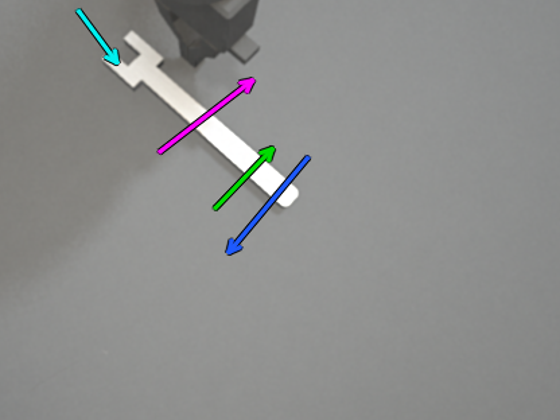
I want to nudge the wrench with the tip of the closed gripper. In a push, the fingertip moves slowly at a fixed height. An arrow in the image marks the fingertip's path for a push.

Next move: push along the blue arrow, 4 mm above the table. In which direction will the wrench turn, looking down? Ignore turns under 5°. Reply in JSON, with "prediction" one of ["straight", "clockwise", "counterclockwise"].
{"prediction": "clockwise"}
